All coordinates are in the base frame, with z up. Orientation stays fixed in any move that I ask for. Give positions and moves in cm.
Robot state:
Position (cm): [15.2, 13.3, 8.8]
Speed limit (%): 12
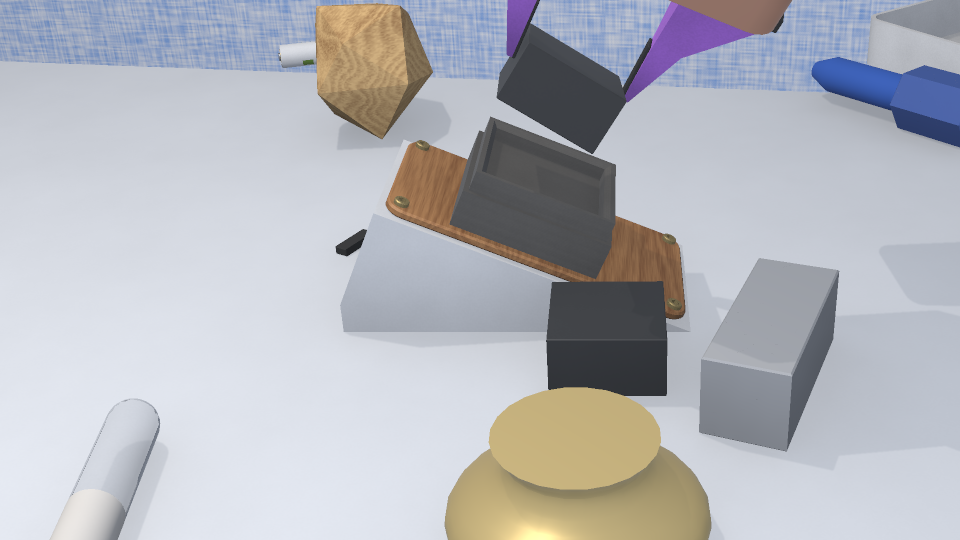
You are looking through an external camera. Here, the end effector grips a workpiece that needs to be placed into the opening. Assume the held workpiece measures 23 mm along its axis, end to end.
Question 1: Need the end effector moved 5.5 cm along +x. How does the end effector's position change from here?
[5.5, 0.0, 0.0]
